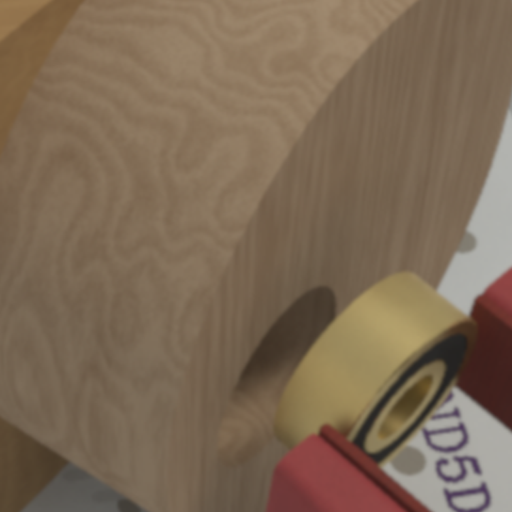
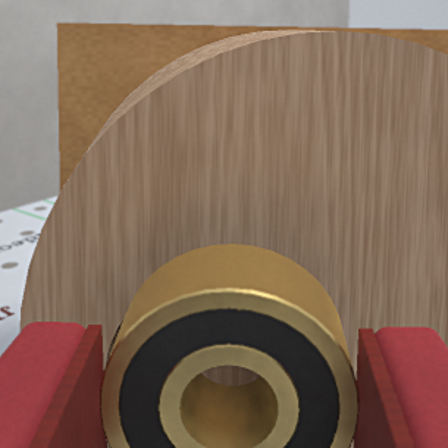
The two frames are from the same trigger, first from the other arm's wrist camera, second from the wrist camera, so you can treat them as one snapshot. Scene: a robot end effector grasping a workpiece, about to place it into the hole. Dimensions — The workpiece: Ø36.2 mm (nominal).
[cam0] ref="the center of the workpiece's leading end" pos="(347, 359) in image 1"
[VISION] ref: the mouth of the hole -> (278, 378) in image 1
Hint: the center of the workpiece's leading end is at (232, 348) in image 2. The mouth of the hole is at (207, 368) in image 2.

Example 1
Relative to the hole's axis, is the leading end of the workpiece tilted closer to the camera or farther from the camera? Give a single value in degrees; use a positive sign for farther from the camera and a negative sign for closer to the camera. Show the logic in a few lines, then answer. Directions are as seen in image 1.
If it were straight, the workpiece would be seen about 73° from end-on
It's seen about 72° from end-on
Its back end leans 73 - 72 = 1° closer to the camera, so its leading end points farther from the camera
=> 1
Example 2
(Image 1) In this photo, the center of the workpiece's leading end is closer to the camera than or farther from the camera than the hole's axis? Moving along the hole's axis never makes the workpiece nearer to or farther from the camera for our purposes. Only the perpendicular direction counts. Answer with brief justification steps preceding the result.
Image 1: leading end at (347, 359), hole at (278, 378)
Image 2: leading end at (232, 348), hole at (207, 368)
Let g be the gap along the axis, d the offset away from image 1's camera, and s the offset downward in image 1
s ≈ -8.8 mm
In image 1 it looks 8.5 mm out along the axis: 0.95 g + 0.32 d + 0.01 s = 8.5
In image 2 it looks -2.3 mm out along the axis: 0.55 g + 0.74 d + 0.4 s = -2.3
Solving: g = 11.3 mm, d = -6.8 mm
=> Closer
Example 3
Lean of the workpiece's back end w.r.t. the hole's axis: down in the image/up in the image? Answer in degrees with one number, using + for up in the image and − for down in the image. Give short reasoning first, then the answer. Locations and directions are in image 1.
Leading end at (347, 359)
10 mm back along its center line: (391, 395)
If it were straight, that would be at (397, 387)
The difference has a component of 9.8 px down in the image
At about 6.0 px/mm, that's 9.8 / 6.0 = 1.6 mm
Its back end leans asin(1.6 / 10) = 9° that way, so its leading end points up in the image
=> -9
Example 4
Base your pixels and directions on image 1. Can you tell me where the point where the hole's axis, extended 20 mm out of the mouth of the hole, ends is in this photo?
(372, 433)
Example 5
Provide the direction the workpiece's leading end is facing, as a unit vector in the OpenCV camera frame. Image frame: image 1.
[-0.70, -0.64, 0.32]
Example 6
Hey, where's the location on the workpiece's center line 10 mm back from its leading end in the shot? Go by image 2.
(229, 392)
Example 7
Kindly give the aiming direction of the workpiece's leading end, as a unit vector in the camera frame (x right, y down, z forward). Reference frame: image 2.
[0.01, -0.17, 0.98]
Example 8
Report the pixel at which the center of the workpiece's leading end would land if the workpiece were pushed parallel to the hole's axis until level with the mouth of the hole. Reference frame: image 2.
(225, 312)
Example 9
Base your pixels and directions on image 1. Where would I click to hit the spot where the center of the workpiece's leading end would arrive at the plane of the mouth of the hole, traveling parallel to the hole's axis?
(292, 328)
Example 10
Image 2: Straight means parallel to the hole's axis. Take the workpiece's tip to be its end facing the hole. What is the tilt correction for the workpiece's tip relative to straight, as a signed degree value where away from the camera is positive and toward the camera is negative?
+3°
